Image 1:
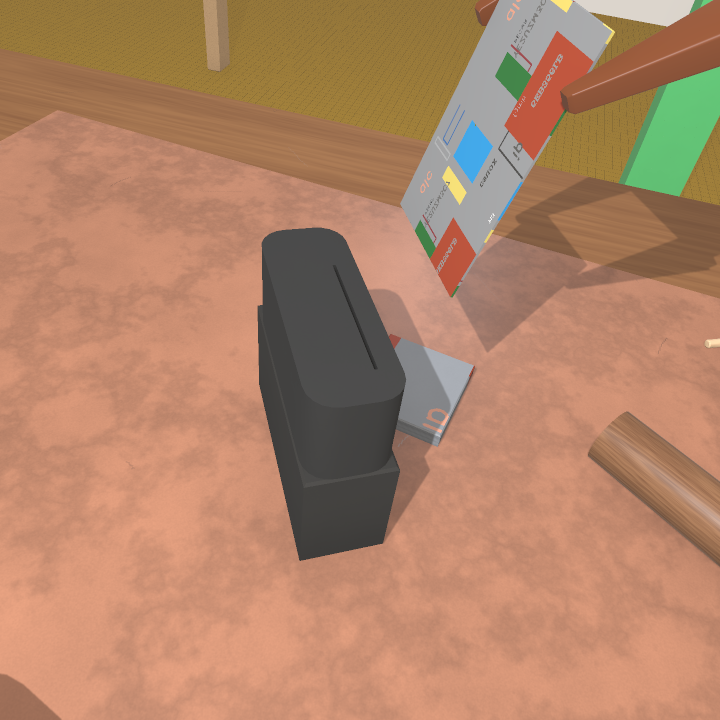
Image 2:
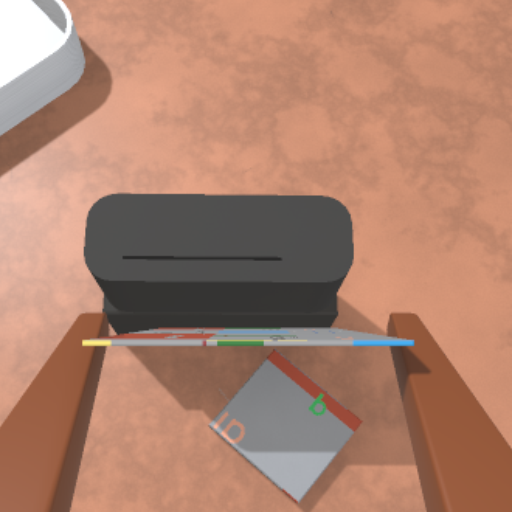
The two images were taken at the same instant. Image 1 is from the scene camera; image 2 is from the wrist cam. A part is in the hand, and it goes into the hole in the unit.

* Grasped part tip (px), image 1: (424, 247)
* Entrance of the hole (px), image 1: (353, 312)
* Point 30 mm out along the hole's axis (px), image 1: (361, 238)
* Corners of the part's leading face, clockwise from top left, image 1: (400, 206), (403, 206), (450, 295), (448, 294)
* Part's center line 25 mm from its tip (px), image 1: (457, 186)
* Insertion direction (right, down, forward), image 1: [-0.09, 0.71, 0.70]
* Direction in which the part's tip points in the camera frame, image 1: [-0.37, 0.69, 0.62]
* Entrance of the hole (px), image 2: (202, 258)
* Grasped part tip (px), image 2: (248, 329)
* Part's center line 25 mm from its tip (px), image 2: (248, 332)
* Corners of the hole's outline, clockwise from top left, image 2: (125, 256), (278, 257), (278, 260), (125, 259)
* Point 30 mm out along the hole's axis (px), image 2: (198, 219)
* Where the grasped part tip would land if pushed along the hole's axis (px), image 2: (246, 340)
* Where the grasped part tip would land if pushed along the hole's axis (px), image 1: (418, 277)
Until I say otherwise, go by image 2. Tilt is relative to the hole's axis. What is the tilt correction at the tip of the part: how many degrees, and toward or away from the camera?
16° toward the camera
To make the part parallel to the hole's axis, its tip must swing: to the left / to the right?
Left
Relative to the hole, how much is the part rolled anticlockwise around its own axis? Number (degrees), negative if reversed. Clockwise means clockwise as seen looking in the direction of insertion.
0
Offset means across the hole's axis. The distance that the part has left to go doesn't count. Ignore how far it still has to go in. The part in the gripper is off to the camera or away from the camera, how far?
To the camera, 29.2 mm.
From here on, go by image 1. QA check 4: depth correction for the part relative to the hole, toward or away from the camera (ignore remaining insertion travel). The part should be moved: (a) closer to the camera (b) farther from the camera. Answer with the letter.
a
